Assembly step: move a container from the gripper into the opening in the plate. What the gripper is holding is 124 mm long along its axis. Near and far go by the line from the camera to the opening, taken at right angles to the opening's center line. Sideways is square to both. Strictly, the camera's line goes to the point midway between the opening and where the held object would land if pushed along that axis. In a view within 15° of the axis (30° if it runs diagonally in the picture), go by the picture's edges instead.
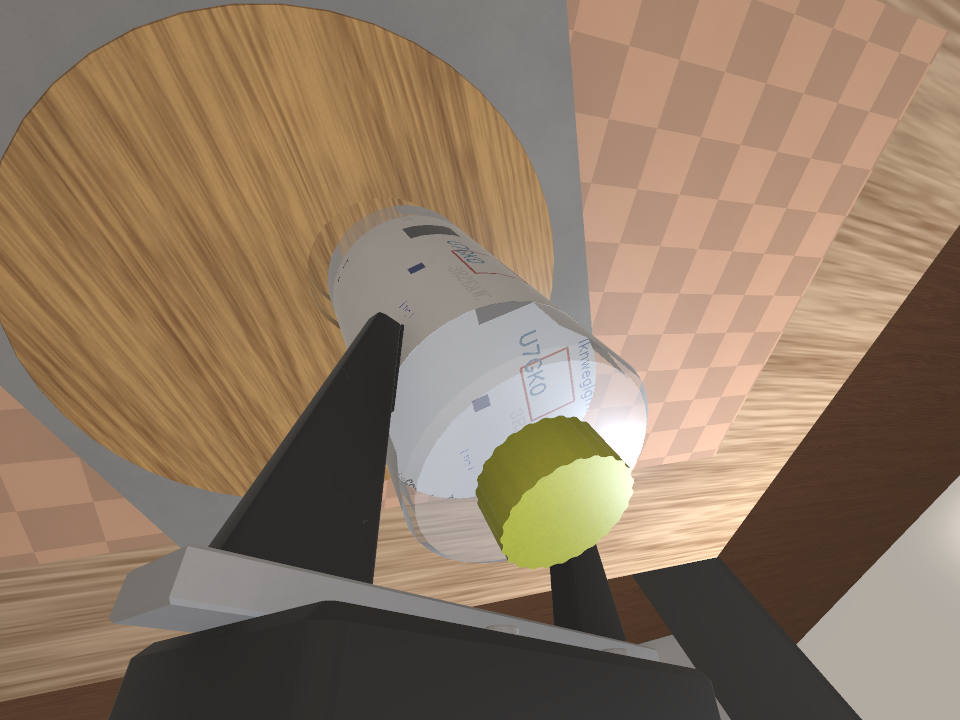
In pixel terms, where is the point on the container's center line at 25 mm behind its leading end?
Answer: (420, 304)
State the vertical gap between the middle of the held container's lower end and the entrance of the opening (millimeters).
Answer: 10
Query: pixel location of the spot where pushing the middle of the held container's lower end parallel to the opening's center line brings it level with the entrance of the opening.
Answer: (397, 269)
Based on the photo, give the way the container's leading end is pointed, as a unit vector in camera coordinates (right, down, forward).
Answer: [-0.38, -0.49, 0.78]
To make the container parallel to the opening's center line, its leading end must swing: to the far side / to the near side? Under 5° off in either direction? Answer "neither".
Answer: neither
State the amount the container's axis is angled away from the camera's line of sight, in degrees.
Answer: 25
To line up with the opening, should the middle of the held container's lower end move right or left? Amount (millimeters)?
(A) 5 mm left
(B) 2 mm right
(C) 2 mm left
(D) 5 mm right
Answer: A
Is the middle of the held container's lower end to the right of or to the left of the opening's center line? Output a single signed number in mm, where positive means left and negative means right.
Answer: -5
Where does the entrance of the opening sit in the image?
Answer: (386, 274)
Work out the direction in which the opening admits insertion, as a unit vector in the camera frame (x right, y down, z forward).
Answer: [-0.35, -0.52, 0.78]
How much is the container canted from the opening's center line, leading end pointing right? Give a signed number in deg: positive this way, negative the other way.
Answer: -2
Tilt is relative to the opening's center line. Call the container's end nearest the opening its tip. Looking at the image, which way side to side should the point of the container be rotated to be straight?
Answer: Right
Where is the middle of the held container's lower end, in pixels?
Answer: (402, 278)
